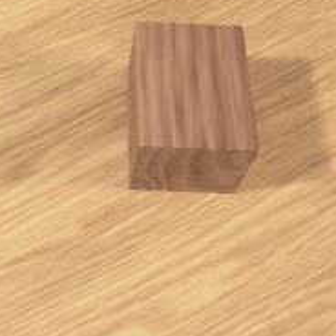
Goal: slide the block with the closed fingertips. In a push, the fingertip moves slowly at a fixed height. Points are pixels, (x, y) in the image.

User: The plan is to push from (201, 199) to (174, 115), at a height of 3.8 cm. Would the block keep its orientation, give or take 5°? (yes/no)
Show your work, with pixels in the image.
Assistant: In the image, it goes mostly up.
The center of mass is at (185, 108). Projected to the push's height, it's at (190, 92).
The push's line passes left of the center of mass.
Pushing up, left of the center of mass, turns it clockwise.
Answer: no
